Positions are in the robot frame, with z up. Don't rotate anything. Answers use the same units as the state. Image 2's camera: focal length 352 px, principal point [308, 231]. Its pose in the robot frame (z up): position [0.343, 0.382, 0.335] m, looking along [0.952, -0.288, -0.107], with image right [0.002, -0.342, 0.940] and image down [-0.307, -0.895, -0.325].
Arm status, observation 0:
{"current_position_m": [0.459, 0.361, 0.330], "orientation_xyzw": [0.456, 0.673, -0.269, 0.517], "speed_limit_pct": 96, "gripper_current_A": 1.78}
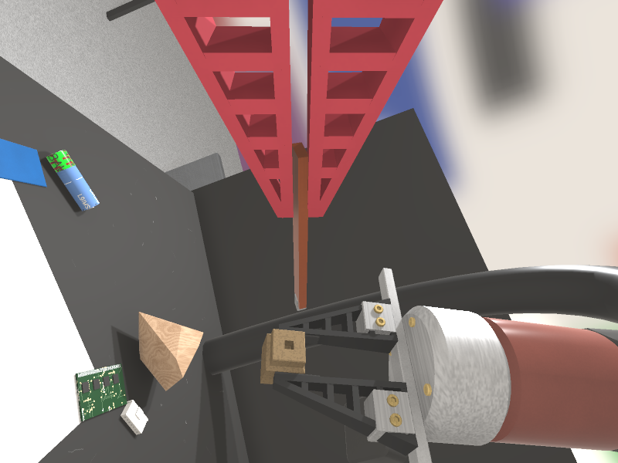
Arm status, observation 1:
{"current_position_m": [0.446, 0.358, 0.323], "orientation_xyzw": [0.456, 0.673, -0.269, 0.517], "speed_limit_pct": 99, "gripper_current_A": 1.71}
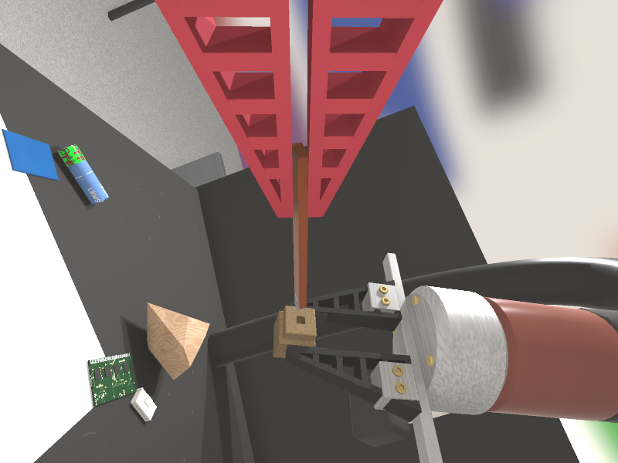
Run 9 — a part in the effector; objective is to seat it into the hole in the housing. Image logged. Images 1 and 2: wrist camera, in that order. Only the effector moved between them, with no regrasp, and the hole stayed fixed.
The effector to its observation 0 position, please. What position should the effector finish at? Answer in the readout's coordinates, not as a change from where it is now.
[0.459, 0.361, 0.330]
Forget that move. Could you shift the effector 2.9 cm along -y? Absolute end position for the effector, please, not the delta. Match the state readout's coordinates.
[0.446, 0.329, 0.323]
